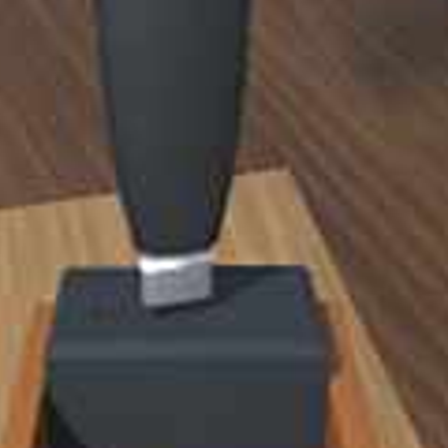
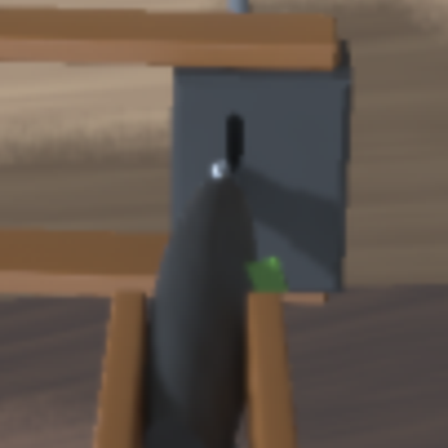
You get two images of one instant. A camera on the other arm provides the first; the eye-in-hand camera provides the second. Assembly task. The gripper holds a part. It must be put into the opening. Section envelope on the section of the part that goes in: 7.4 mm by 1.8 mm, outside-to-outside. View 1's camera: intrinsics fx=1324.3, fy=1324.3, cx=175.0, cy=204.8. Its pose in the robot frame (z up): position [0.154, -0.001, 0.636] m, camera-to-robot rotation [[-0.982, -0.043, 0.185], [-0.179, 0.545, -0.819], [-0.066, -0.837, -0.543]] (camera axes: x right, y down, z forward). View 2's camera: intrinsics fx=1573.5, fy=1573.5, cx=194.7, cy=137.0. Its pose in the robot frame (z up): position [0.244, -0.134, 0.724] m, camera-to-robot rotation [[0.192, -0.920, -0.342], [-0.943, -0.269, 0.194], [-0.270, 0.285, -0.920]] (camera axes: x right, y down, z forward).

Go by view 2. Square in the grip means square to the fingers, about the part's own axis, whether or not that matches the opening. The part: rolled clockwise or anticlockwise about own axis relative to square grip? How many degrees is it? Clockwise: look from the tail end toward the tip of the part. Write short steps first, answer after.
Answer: Across its tip, its midline runs from (222, 191) to (236, 186)
Square in the fingers, that would run from (221, 188) to (237, 189)
So it's rolled about 20° anticlockwise
Answer: anticlockwise, 20 deg

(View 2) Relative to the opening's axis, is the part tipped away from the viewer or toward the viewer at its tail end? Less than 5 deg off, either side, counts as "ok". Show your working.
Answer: Tip at (229, 189)
50 mm back along its center line: (189, 407)
If it were straight, that would be at (211, 410)
The difference has a component of 1.3 px toward the viewer
At about 10.09 px/mm, that's 1.3 / 10.09 = 0.1 mm
Its tail end leans asin(0.1 / 50) = 0° that way
Answer: ok

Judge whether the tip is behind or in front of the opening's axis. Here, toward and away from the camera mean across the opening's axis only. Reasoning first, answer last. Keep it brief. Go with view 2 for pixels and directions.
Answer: View 2: tip at (229, 189), opening at (234, 144)
View 1: tip at (177, 298), opening at (129, 314)
Let g be the gap along the axis, d the offset away from view 2's camera, and s the offset to the right in view 2
s ≈ -0.1 mm
In view 2 it looks 5.2 mm out along the axis: 0.36 g + 0.93 d = 5.2
In view 1 it looks 1.5 mm out along the axis: 0.91 g - 0.04 d + 0.42 s = 1.5
Solving: g = 1.9 mm, d = 4.9 mm
Answer: behind

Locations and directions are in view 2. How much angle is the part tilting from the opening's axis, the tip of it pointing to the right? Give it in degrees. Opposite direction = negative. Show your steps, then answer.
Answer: Tip at (229, 189)
50 mm back along its center line: (189, 407)
If it were straight, that would be at (211, 410)
The difference has a component of 22.4 px to the left
At about 11.56 px/mm, that's 22.4 / 11.56 = 1.9 mm
Its tail end leans asin(1.9 / 50) = 2° that way, so its tip points to the right
Answer: 2

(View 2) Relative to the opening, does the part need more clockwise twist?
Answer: Yes.
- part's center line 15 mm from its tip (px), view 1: (175, 156)
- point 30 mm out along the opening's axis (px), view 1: (123, 18)
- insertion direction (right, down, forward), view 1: [0.01, 0.94, 0.35]
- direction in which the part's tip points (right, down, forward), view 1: [0.01, 0.92, 0.38]
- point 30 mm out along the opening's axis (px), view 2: (225, 253)
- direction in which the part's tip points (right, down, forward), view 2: [0.09, -0.35, 0.93]
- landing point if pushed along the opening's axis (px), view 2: (229, 182)
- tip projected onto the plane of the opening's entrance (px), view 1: (177, 316)
